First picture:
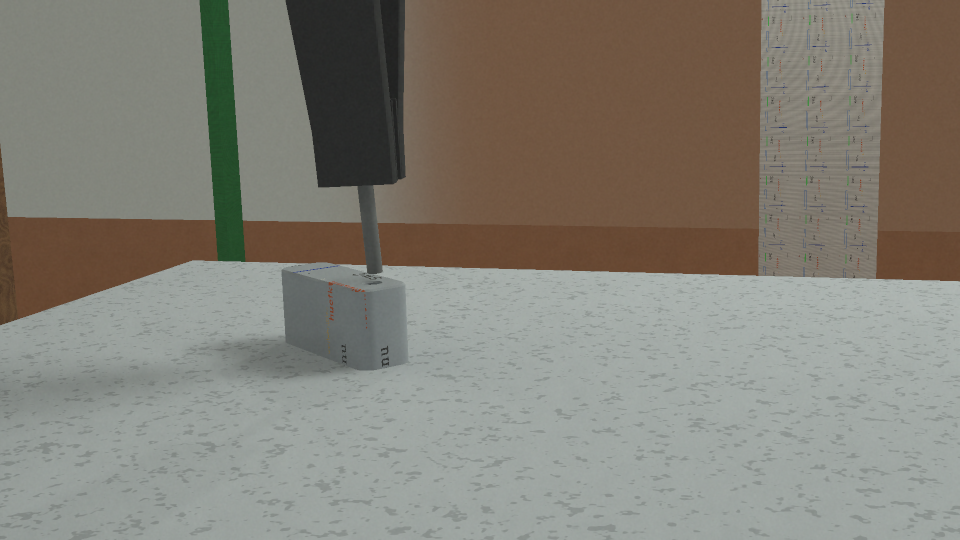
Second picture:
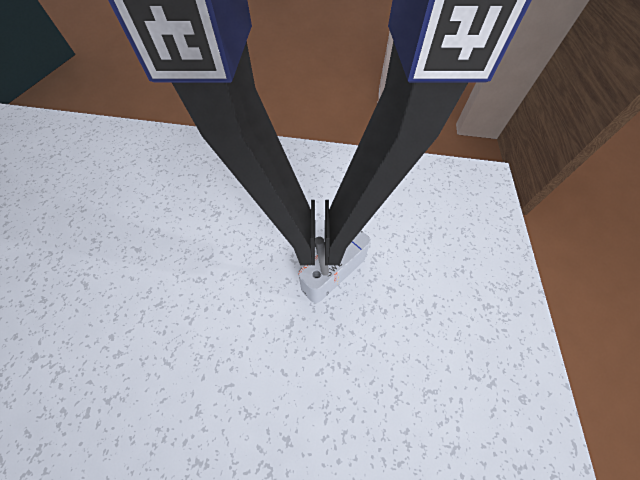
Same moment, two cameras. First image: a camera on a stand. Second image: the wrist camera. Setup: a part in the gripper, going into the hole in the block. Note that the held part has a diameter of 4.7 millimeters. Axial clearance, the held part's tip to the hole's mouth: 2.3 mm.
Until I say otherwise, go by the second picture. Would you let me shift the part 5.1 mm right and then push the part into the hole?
Not yet. That move goes the wrong way. Swing the part's top 6° right and 2° closer to the camera, pivoting on its tip. Move the part 5.1 mm left. Then slide it straight in.
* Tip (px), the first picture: (375,271)
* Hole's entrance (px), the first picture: (372,282)
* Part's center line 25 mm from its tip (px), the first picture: (365,190)
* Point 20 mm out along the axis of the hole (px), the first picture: (369,215)
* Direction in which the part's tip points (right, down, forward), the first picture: [0.08, 0.96, 0.28]
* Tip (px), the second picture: (325,272)
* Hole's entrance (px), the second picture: (316,274)
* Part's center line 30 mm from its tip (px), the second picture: (319,244)
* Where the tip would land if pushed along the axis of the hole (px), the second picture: (325,273)
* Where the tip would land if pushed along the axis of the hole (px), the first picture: (375,279)
